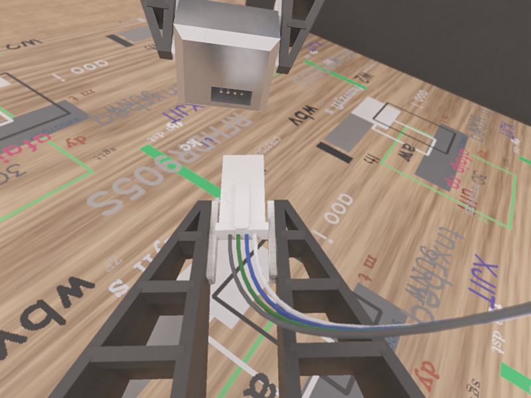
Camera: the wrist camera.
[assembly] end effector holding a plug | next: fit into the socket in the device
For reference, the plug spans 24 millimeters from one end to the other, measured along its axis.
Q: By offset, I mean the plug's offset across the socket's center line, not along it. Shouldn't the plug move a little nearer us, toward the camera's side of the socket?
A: Yes
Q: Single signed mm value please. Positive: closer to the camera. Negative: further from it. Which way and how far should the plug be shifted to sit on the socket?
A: 7.9
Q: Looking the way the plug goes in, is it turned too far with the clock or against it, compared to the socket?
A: Against it
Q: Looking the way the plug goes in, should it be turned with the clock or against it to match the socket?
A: With it
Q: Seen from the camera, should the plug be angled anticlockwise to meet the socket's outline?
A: No
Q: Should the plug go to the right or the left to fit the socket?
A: It should go to the left.
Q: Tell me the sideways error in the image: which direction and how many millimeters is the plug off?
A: Right, 4.1 mm
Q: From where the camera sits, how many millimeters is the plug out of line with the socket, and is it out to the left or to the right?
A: 4.1 mm, to the right
